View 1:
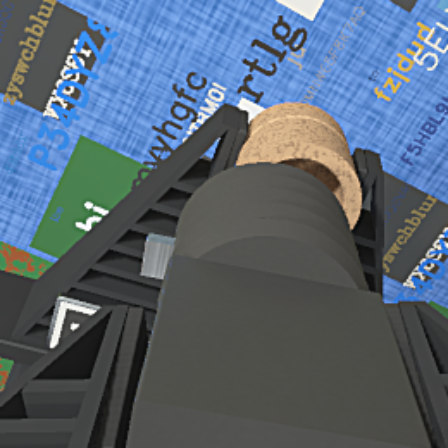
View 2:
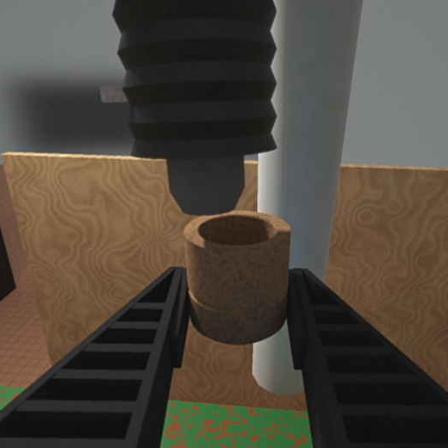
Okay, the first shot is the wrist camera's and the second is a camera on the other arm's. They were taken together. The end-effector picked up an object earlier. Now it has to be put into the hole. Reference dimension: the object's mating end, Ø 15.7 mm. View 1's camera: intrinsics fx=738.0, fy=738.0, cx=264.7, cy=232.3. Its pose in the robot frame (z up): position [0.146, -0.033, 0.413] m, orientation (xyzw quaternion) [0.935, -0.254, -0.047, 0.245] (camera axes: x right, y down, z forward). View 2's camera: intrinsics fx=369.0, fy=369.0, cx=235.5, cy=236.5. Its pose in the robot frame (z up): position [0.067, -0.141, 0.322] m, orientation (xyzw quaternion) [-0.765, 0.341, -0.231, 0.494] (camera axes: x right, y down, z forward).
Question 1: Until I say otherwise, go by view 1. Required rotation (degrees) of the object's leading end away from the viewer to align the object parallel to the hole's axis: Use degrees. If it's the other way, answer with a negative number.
-5
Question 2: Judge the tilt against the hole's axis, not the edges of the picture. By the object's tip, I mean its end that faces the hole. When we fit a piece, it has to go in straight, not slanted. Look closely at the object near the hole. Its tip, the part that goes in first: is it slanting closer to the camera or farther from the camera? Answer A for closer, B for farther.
B
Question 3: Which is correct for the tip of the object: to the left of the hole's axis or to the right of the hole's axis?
left
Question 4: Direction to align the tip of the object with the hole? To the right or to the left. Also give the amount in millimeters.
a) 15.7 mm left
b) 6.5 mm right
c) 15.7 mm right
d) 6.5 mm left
b
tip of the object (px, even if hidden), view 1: (262, 218)
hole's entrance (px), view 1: (297, 202)
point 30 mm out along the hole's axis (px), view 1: (307, 289)
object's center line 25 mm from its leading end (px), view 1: (264, 282)
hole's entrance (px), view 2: (237, 228)
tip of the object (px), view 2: (208, 208)
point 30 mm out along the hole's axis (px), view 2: (235, 83)
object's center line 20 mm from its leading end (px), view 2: (202, 108)
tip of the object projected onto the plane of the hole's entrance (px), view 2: (209, 233)
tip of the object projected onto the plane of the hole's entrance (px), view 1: (262, 204)
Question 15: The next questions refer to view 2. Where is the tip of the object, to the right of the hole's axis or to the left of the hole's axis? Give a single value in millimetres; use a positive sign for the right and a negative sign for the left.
-6.1
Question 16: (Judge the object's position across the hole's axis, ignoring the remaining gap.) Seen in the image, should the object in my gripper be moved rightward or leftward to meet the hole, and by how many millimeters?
Rightward, 6.1 mm
